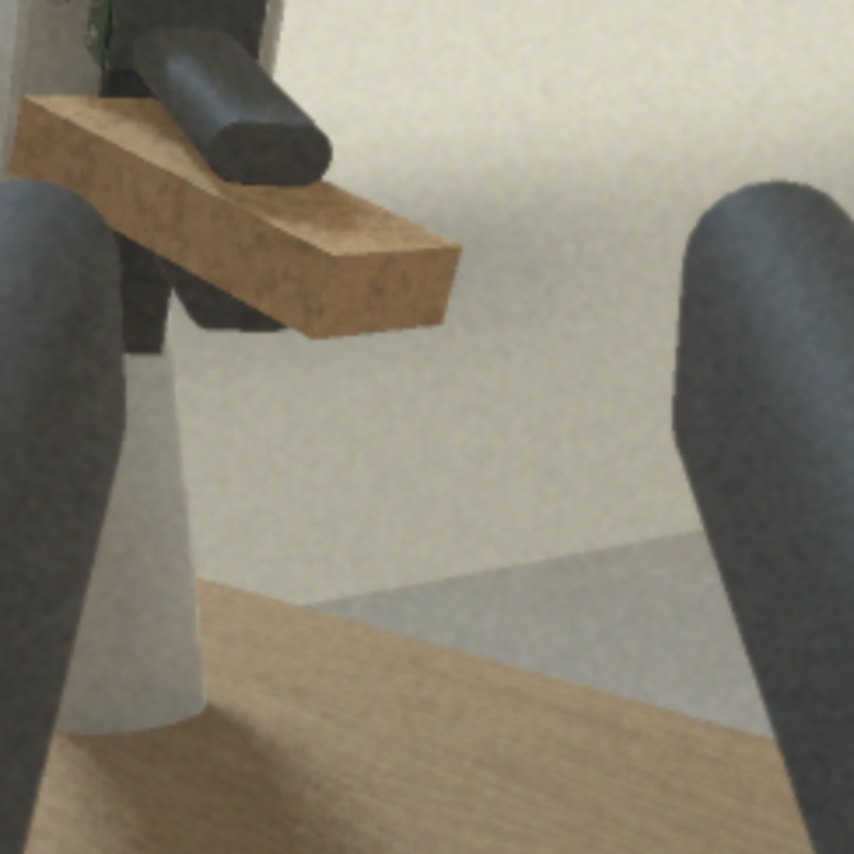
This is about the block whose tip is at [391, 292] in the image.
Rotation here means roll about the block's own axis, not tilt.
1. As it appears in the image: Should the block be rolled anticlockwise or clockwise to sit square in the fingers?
anticlockwise

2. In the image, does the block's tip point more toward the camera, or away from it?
toward

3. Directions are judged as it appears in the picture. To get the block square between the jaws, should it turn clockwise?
no
